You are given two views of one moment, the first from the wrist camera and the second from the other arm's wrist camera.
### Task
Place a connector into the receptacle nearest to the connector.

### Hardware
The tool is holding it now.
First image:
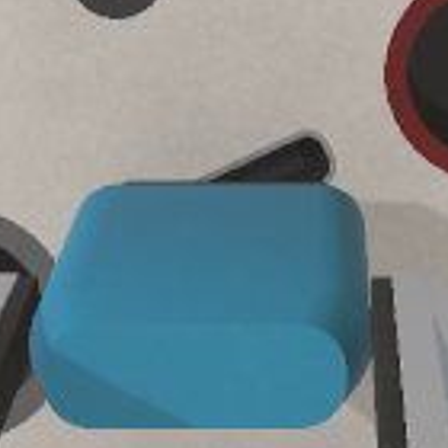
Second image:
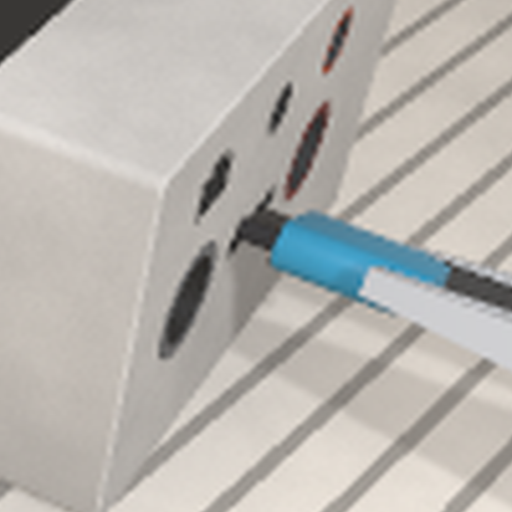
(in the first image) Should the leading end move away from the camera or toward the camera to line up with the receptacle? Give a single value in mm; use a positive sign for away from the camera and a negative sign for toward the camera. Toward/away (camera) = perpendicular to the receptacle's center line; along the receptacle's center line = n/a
0

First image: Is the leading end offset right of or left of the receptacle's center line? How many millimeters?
0 mm

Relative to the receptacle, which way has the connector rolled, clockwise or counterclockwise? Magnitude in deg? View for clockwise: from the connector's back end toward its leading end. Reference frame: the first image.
clockwise, 25°

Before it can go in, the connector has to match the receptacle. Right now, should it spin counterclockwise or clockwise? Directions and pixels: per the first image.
counterclockwise
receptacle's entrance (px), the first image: (224, 199)
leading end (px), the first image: (224, 200)
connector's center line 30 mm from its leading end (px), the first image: (203, 324)
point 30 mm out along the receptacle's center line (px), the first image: (203, 323)
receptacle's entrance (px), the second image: (251, 222)
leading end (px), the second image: (251, 222)
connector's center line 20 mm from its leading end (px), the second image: (342, 257)
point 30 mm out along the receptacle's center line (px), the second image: (388, 274)
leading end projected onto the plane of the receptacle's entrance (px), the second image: (251, 222)
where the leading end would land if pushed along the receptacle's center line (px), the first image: (224, 200)
